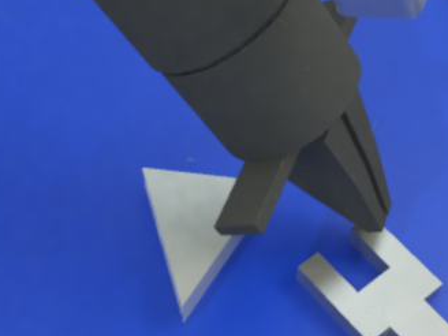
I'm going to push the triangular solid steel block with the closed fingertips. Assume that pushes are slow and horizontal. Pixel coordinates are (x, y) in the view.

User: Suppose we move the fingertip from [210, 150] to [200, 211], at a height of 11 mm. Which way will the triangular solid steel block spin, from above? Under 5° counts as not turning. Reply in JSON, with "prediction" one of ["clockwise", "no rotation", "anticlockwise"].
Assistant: {"prediction": "no rotation"}
